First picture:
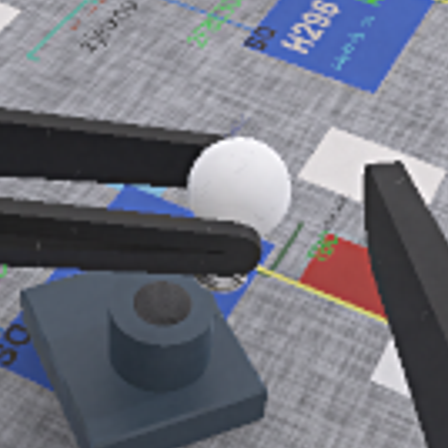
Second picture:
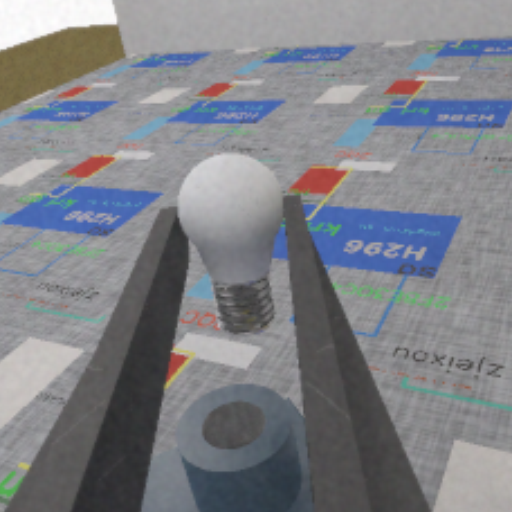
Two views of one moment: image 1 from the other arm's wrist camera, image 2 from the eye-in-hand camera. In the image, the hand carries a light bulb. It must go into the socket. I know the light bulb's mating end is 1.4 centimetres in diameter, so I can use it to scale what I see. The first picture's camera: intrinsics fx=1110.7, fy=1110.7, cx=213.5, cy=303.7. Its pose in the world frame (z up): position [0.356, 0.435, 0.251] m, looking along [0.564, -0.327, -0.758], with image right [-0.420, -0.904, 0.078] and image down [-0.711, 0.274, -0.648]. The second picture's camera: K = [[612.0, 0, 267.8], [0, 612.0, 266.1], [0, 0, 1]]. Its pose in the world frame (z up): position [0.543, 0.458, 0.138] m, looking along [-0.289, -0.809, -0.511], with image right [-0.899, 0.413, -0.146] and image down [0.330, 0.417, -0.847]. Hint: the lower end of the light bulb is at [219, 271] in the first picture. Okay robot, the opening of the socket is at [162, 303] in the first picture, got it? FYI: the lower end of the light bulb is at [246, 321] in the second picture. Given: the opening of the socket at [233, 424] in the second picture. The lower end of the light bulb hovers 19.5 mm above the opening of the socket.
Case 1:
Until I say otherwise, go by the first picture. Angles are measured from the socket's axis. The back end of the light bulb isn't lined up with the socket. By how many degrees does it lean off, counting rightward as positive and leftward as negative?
+4°

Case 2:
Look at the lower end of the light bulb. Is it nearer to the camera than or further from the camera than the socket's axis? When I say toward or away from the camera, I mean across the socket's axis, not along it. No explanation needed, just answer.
Nearer

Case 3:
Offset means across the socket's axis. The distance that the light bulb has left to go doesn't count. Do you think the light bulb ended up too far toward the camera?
Yes

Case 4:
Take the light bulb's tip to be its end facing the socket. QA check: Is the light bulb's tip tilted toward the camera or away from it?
The tip is tilted 3° away from the camera.

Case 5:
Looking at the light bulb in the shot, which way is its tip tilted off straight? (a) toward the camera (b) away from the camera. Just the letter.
b

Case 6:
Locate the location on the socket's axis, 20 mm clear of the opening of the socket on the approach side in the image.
[166, 249]

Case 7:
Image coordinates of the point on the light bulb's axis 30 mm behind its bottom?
[240, 185]

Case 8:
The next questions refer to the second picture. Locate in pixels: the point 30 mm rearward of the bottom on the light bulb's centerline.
[230, 201]

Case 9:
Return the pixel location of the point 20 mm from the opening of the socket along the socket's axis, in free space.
[217, 358]

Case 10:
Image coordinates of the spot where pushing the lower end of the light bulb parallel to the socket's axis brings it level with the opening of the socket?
[259, 383]

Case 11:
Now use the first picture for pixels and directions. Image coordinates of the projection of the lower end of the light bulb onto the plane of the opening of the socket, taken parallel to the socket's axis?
[213, 323]

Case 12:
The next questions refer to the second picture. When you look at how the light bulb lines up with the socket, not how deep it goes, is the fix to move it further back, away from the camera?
No
